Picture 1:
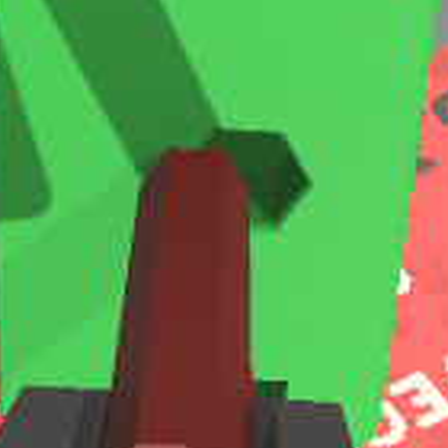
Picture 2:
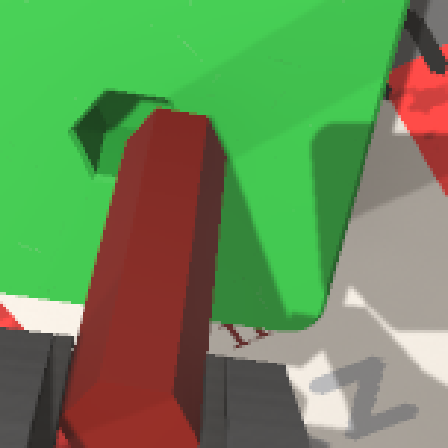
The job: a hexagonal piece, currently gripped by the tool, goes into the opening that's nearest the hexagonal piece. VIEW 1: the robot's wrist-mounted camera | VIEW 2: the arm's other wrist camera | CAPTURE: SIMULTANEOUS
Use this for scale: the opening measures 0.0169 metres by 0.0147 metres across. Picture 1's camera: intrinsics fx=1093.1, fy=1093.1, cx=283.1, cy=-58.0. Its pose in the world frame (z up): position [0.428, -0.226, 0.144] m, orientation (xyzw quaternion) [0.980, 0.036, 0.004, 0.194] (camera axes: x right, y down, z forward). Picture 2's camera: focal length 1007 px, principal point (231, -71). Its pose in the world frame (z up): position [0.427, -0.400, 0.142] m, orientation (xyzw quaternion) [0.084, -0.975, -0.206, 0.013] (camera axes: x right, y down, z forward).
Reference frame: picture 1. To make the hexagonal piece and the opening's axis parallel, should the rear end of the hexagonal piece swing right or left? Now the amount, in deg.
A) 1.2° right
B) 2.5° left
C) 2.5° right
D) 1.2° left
B
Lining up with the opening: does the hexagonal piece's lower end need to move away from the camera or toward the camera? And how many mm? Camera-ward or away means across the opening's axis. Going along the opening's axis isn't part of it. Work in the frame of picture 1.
toward, 1.1 mm
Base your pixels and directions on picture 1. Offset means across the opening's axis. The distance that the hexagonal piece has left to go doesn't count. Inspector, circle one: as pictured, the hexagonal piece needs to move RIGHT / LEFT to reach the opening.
Right
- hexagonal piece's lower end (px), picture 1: (194, 189)
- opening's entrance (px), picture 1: (245, 180)
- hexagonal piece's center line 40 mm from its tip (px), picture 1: (179, 429)
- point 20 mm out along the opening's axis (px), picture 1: (238, 280)
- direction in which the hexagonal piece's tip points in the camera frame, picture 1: [-0.04, -0.38, 0.92]
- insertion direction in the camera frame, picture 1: [0.01, -0.38, 0.92]
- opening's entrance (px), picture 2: (130, 140)
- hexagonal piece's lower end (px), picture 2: (176, 148)
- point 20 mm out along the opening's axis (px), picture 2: (115, 234)
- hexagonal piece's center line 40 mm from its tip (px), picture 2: (138, 370)
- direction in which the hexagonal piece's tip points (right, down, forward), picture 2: [0.05, -0.39, 0.92]
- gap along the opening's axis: 1.4 mm
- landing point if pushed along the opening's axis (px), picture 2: (177, 142)
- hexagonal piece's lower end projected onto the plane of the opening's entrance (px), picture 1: (195, 182)
